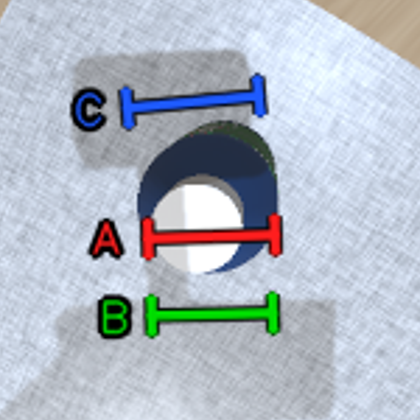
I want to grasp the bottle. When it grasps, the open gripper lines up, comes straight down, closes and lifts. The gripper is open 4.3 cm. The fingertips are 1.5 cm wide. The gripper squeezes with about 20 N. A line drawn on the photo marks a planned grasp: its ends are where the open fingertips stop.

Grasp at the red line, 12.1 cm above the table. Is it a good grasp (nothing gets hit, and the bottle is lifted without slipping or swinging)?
Yes.
